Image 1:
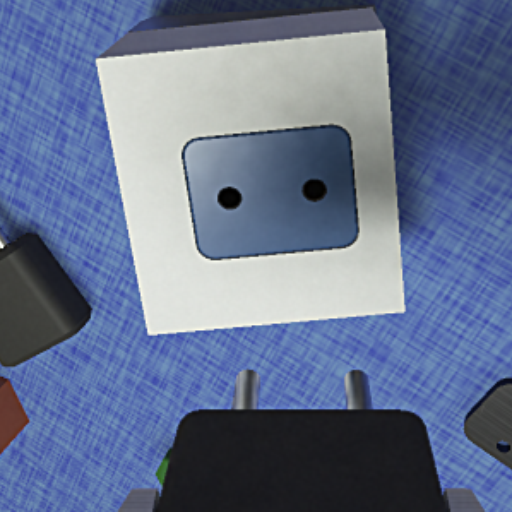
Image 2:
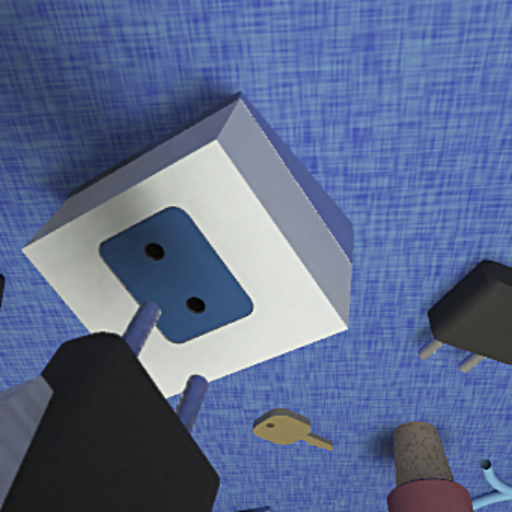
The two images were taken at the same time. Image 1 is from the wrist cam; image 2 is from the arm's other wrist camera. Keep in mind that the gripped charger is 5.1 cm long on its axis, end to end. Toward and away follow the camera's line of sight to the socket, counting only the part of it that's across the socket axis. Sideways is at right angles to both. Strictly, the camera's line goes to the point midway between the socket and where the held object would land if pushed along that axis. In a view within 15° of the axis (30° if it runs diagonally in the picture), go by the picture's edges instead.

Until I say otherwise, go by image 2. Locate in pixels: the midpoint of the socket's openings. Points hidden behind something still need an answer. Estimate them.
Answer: (175, 279)

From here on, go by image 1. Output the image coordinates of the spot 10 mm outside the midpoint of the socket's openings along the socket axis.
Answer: (270, 213)

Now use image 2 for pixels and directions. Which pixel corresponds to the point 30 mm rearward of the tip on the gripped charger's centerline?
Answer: (111, 481)

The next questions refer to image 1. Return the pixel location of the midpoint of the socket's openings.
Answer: (271, 194)

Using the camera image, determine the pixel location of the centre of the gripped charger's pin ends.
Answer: (302, 378)

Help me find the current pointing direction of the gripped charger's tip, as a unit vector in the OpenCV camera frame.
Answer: [0.00, -0.23, 0.97]

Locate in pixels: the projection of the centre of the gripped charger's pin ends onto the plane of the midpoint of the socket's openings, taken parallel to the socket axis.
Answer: (301, 265)

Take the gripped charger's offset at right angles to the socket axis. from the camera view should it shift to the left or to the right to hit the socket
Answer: to the left

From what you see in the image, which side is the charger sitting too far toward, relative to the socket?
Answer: The right

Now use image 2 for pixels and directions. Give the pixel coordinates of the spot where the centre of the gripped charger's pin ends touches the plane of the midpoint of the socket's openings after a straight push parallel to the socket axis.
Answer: (220, 238)

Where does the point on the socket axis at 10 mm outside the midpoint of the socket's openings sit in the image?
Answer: (163, 302)

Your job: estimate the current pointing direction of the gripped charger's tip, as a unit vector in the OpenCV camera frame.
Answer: [0.24, -0.43, 0.87]

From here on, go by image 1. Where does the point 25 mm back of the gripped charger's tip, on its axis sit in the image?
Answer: (301, 486)

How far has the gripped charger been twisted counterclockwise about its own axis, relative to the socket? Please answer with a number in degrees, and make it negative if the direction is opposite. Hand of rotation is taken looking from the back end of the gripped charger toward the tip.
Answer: -6

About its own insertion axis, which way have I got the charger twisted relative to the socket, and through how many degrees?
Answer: Clockwise, through 6 degrees.

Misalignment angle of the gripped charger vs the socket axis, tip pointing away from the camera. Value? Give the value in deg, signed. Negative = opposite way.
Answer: 3

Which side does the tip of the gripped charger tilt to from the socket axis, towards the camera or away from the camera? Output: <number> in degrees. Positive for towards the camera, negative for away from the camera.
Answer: -3

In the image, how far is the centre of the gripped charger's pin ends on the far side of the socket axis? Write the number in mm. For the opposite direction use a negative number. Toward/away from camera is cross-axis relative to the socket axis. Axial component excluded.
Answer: 17.5

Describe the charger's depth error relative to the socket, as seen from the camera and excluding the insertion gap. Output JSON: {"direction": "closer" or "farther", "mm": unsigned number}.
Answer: {"direction": "farther", "mm": 17.5}

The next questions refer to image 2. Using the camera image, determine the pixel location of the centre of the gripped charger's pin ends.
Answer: (175, 345)

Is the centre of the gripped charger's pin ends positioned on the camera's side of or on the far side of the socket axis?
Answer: camera's side
